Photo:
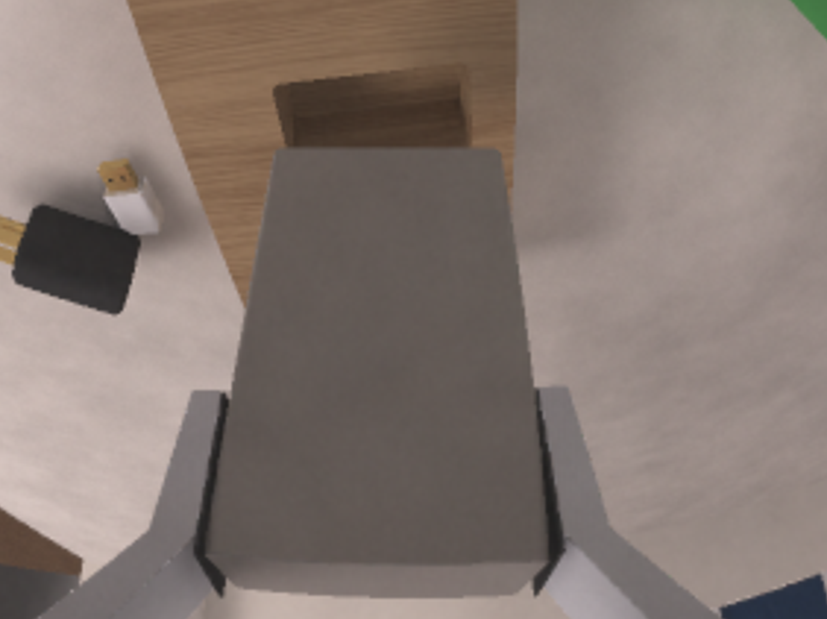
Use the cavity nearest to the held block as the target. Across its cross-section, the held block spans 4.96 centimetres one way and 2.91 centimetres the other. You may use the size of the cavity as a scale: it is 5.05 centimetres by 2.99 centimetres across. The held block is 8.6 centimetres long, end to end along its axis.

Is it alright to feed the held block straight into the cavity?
Not yet. Tilt the held block's rear end 4° right, pivoting on its leading end. Twist it 5° counterclockwise, as seen from its rear end. Shift the held block 1.4 mm left and 2.0 mm away from the camera. Then push it straight in.
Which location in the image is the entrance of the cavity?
(376, 119)
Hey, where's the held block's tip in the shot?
(387, 193)
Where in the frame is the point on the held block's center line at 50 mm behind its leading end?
(383, 391)
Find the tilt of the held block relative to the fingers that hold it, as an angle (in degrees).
8°
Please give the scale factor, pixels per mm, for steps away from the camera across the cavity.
2.9
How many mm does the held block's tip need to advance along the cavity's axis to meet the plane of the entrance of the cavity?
29.3 mm
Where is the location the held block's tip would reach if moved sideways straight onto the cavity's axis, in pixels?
(382, 200)
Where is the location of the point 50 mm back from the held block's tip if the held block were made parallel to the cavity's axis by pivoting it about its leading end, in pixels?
(401, 390)
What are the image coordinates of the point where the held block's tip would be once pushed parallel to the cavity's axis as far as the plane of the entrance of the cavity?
(380, 113)
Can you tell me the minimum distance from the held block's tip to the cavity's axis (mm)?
2.4 mm
